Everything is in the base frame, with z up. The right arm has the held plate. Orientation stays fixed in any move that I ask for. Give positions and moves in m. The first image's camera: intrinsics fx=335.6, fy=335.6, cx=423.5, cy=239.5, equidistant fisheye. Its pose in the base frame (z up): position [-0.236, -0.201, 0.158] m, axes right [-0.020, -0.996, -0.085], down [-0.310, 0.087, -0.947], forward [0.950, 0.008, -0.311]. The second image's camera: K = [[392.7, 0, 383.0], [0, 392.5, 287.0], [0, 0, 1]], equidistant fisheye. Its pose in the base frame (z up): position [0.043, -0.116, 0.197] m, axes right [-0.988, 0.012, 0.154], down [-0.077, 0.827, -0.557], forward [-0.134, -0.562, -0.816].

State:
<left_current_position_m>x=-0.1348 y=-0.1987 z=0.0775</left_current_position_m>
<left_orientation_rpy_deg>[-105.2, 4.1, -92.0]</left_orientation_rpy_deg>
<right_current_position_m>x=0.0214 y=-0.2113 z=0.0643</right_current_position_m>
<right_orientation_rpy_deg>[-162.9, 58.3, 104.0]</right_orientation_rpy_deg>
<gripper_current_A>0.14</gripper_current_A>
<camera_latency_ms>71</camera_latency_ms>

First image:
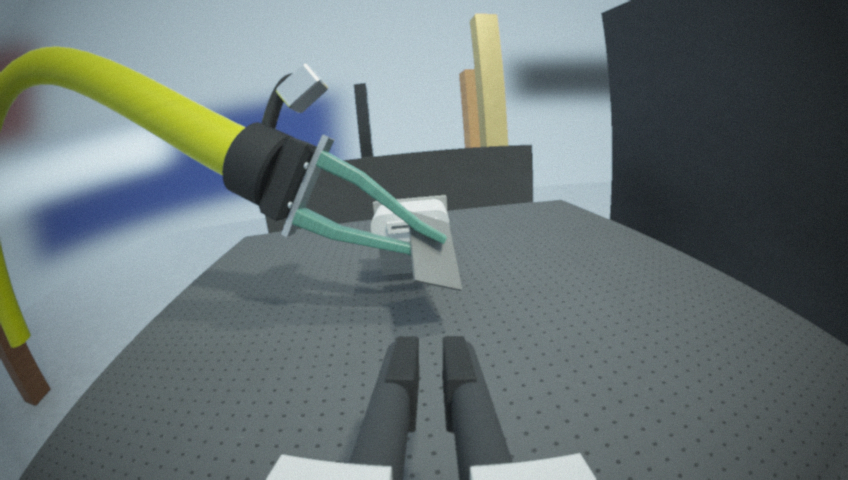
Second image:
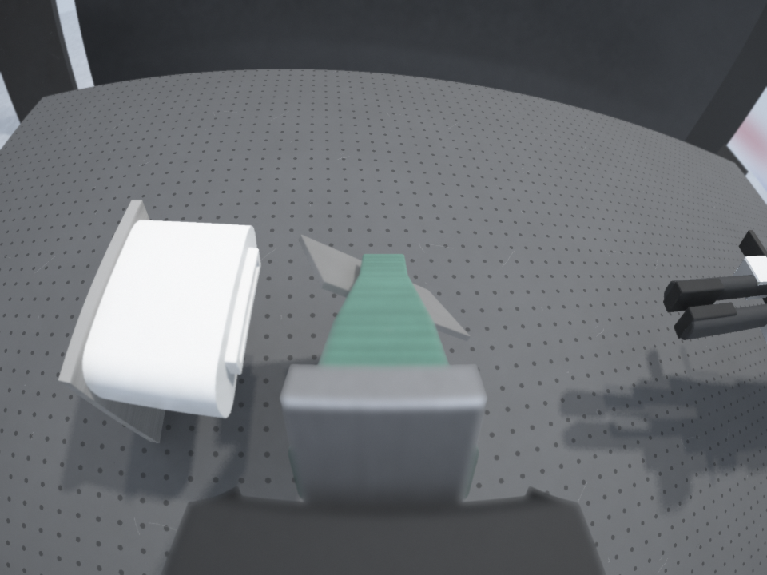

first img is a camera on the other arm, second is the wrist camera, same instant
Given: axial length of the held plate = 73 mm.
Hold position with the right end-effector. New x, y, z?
x=0.0214 y=-0.2113 z=0.0643
